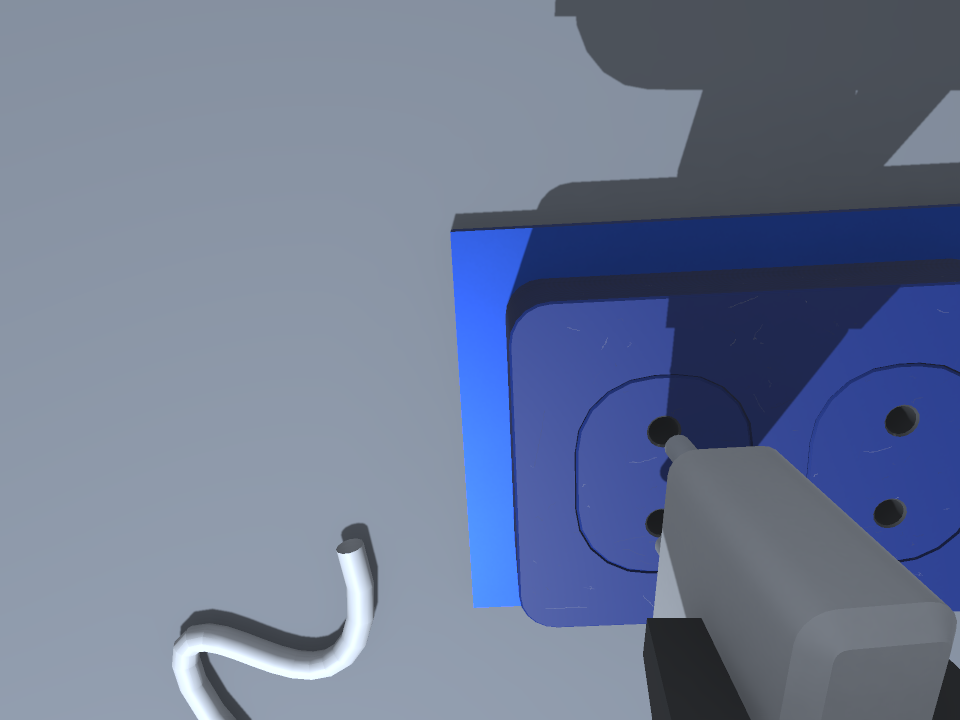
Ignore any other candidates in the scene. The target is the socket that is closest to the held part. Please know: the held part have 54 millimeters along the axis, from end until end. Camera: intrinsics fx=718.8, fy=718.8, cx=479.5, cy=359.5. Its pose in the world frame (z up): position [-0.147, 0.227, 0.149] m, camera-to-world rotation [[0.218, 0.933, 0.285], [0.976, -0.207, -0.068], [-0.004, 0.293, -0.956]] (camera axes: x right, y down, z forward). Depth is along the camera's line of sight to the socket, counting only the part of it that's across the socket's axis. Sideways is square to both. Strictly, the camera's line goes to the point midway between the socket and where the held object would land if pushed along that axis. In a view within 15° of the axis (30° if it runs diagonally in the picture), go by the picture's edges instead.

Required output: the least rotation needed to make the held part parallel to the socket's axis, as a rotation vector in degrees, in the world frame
[6, -4, 0]
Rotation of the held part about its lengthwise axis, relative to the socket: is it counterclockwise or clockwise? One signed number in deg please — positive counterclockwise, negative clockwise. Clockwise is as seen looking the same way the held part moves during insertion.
-3
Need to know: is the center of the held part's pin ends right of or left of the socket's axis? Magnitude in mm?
Left, 0.1 mm
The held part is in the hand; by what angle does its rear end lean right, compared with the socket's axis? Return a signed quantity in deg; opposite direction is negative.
5
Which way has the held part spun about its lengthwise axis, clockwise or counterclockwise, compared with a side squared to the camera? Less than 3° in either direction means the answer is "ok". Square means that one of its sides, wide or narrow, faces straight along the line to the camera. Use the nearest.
Clockwise
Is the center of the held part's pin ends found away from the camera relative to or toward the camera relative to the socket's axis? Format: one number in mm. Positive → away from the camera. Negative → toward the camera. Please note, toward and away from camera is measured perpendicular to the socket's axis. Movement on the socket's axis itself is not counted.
-3.2
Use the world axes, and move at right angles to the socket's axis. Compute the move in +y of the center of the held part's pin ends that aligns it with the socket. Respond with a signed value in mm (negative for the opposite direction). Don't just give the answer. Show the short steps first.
Move right ≈ 0.1 mm, along [-0.28, 0.96, 0.00]
Move away from the camera ≈ 3.2 mm, along [0.96, 0.28, 0.00]
y: 0.1 × 0.96 + 3.2 × 0.28 = 1.0 mm
Answer: 1.0
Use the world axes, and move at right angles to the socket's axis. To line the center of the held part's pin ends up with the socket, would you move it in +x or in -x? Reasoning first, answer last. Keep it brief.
Move right ≈ 0.1 mm, along [-0.28, 0.96, 0.00]
Move away from the camera ≈ 3.2 mm, along [0.96, 0.28, 0.00]
x: 0.1 × -0.28 + 3.2 × 0.96 = 3.0 mm
Answer: +x
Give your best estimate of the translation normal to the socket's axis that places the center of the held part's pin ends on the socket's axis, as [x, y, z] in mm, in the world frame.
[3.0, 1.0, 0.0]
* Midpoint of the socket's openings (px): [662, 478]
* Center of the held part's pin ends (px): [670, 495]
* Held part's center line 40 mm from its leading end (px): [793, 667]
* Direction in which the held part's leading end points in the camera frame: [-0.12, -0.34, 0.93]
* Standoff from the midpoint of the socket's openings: 11.8 mm
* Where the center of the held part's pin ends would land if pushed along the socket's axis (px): [655, 465]
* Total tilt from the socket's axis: 8°
